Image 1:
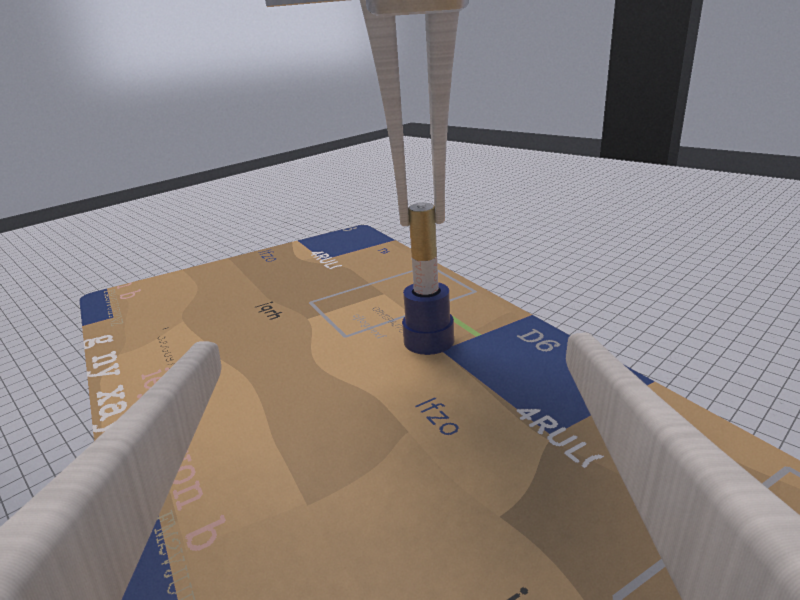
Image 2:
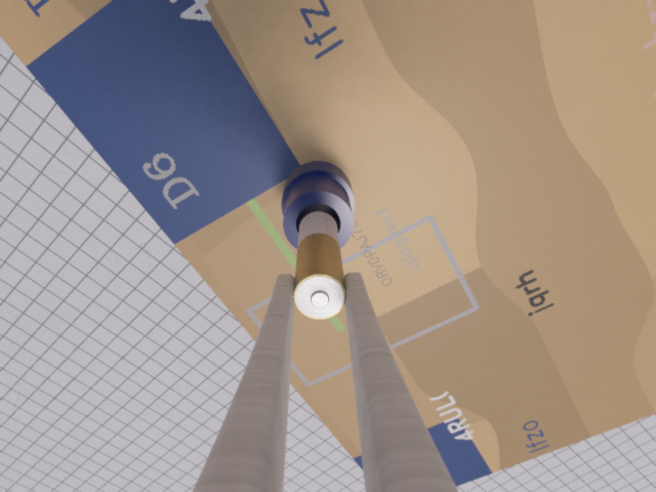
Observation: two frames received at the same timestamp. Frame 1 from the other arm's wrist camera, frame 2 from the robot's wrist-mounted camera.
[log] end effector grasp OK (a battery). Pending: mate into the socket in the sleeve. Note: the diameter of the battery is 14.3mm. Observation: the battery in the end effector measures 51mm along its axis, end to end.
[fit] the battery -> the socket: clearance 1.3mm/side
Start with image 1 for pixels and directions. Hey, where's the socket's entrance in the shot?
x=426, y=291
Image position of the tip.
x=426, y=289
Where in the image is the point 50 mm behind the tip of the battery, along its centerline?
x=421, y=206
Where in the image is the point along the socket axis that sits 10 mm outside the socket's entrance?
x=425, y=275
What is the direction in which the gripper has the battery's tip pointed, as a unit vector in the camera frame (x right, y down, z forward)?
[0.07, 0.87, 0.50]
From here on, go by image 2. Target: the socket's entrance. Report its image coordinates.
x=318, y=224
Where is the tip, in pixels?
x=318, y=229
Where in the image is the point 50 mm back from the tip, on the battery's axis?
x=319, y=297
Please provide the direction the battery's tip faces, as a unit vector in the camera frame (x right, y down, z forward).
[-0.02, -0.40, 0.92]
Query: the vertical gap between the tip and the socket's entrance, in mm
0.5 mm
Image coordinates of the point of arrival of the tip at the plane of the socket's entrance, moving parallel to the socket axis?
x=318, y=228
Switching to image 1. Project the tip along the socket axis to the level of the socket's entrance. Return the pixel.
x=426, y=289
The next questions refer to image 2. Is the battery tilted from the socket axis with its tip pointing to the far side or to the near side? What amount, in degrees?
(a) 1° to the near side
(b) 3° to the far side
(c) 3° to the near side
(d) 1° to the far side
b
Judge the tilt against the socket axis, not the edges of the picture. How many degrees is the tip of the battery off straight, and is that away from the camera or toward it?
3°, away from the camera
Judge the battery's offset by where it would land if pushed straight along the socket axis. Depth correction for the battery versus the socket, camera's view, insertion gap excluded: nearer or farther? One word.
nearer
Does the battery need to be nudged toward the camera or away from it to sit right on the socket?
Toward it
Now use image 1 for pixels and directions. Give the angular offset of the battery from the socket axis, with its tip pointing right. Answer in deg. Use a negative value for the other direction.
0
